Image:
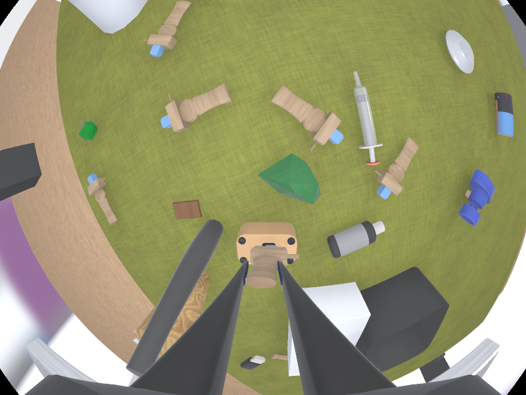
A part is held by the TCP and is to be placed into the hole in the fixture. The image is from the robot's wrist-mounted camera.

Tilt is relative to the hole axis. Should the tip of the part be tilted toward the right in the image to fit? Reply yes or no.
no

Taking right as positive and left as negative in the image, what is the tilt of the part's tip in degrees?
6°

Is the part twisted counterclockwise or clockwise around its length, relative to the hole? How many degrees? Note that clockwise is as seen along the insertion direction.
0°

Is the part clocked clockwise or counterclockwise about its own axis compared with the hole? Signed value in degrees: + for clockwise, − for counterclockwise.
0

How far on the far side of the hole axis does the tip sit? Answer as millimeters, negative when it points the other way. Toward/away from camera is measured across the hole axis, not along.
0.0

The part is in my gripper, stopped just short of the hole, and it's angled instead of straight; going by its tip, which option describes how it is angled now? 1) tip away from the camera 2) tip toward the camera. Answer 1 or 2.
1

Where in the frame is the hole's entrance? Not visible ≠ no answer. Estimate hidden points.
(268, 248)

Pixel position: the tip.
(271, 250)

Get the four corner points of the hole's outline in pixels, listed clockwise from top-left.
(262, 243), (275, 243), (275, 254), (262, 254)

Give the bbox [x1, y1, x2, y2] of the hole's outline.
[262, 243, 275, 254]

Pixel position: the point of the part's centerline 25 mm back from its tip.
(268, 259)

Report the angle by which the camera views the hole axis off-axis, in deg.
33

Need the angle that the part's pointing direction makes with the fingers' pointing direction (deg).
8

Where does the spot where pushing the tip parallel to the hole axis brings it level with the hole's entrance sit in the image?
(271, 248)

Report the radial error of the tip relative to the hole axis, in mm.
2.2
